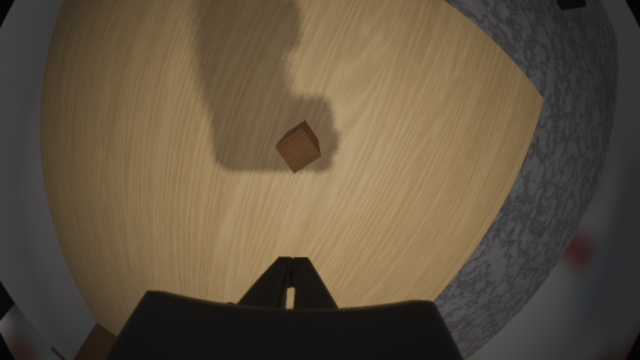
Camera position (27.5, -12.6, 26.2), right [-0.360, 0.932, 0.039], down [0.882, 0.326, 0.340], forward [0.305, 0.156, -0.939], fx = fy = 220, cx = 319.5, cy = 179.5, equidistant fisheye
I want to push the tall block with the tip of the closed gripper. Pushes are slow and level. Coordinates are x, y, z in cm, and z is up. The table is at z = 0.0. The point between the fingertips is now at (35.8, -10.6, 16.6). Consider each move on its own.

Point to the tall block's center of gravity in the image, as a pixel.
(300, 142)

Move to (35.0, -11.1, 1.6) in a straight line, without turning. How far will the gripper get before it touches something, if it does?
About 13.0 cm

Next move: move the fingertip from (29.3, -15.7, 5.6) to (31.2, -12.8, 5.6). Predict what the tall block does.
It starts to tip over.

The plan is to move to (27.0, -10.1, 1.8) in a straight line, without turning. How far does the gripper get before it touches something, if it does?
About 9.4 cm

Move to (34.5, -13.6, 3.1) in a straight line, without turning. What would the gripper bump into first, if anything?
The tall block
